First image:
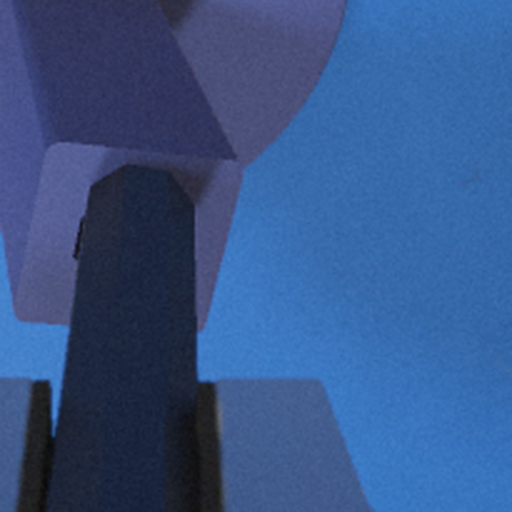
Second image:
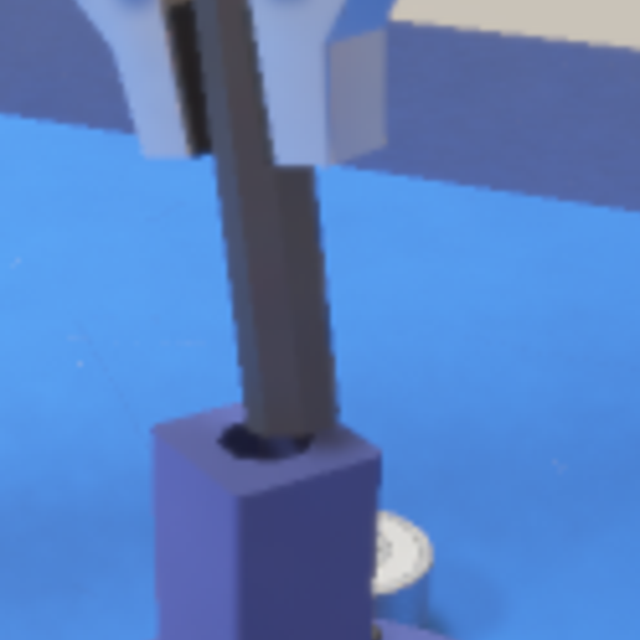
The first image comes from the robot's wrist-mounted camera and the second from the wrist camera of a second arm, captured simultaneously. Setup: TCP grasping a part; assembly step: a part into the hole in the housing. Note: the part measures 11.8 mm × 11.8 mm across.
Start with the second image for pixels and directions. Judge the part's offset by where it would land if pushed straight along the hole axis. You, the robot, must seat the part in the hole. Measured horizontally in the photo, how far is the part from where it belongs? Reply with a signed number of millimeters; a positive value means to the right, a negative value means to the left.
+3.7 mm

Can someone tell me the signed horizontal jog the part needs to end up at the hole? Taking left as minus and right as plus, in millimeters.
-3.7 mm

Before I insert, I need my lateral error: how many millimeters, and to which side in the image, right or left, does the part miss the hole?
3.7 mm, right

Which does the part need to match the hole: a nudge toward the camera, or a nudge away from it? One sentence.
It needs a nudge toward the camera.

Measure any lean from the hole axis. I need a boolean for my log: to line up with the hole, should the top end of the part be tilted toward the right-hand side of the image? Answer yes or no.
yes

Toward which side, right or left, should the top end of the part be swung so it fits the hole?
right

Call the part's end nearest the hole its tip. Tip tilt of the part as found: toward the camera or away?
As found, the tip is tilted 9° toward the camera.

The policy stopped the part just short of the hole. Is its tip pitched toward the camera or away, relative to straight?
Its tip is pitched toward the camera.
